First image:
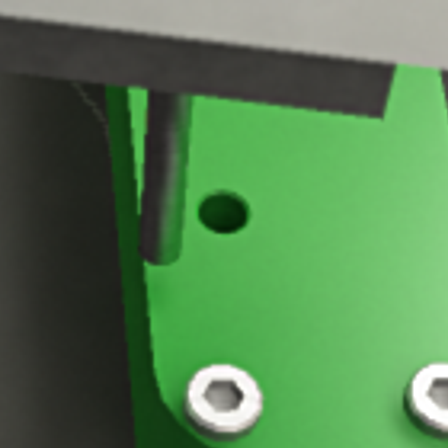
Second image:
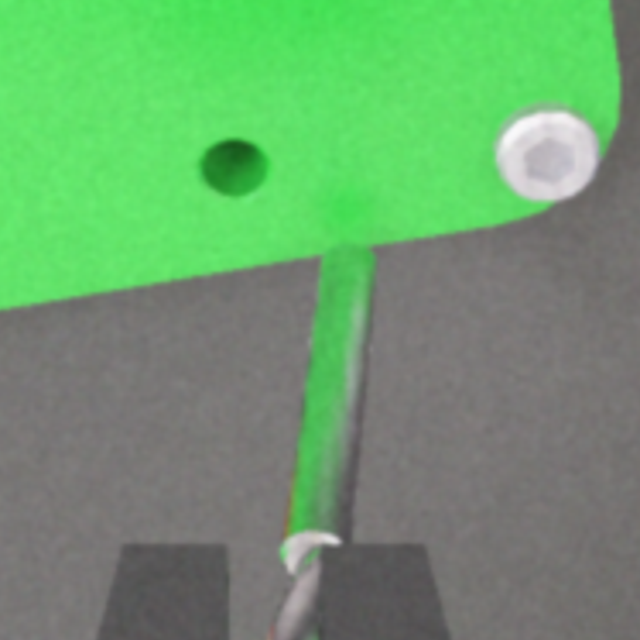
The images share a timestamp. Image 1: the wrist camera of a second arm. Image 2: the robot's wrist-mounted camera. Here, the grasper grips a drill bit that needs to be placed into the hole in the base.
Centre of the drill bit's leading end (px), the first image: (159, 252)
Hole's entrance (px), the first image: (222, 211)
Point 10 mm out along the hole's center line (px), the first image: (235, 147)
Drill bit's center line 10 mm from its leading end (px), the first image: (164, 177)
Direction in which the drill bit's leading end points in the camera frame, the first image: [0.07, 0.68, 0.73]
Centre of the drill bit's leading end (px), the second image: (350, 262)
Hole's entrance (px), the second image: (234, 171)
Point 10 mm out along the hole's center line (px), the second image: (231, 253)
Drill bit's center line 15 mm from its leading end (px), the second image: (332, 414)
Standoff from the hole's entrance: 0.3 cm
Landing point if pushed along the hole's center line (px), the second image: (348, 236)
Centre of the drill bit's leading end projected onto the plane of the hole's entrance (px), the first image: (156, 271)

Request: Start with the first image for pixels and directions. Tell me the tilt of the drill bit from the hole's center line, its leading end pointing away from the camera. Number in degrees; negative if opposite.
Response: -6.3

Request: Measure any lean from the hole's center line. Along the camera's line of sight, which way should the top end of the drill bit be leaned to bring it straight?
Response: Toward the camera

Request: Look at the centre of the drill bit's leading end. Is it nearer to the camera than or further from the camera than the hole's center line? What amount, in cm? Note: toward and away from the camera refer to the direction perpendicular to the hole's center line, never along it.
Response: 0.8 cm nearer

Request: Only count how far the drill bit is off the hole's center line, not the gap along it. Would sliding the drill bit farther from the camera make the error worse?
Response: No
